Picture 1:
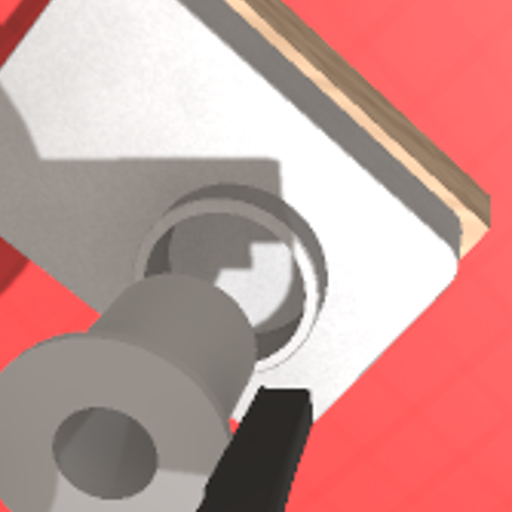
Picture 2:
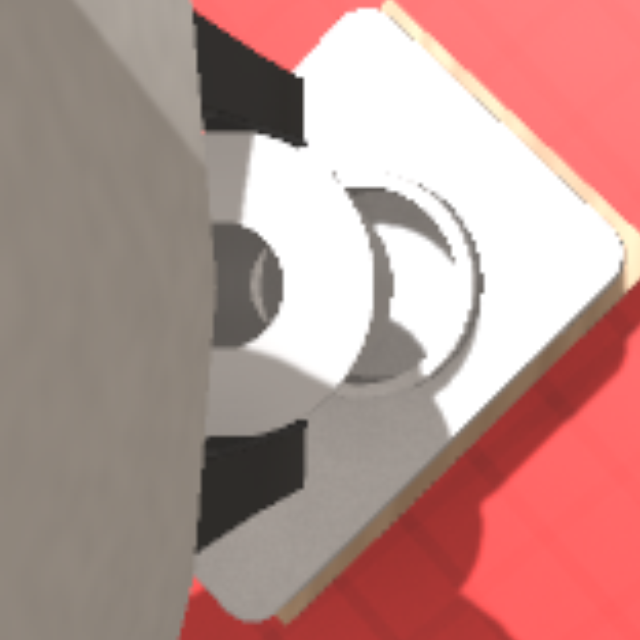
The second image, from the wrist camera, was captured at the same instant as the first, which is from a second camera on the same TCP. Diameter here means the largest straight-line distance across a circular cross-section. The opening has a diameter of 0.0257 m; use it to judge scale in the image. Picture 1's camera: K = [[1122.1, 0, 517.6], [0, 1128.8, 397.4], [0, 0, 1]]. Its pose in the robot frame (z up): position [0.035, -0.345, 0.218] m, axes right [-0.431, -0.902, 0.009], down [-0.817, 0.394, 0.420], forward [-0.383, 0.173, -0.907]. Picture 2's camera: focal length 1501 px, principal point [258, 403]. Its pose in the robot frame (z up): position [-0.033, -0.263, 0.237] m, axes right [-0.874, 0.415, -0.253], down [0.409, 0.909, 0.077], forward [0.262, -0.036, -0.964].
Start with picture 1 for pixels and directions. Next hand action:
It's lined up and straight, so push it straight in.
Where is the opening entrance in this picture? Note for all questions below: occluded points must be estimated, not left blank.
[225, 291]
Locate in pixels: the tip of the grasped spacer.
[181, 345]
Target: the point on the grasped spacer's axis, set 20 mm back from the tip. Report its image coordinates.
[137, 407]
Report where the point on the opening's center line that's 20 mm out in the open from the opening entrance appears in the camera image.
[193, 337]
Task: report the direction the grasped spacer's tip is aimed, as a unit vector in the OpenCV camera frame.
[-0.01, -0.42, 0.91]
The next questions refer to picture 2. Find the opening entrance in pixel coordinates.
[357, 285]
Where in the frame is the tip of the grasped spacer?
[301, 285]
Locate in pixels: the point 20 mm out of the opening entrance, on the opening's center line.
[325, 285]
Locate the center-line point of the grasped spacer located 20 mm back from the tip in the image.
[255, 285]
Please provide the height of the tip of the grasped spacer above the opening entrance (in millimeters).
26
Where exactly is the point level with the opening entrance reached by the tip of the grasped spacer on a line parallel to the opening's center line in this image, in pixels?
[347, 285]
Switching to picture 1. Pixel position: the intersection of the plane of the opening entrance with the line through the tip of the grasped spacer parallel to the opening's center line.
[224, 283]
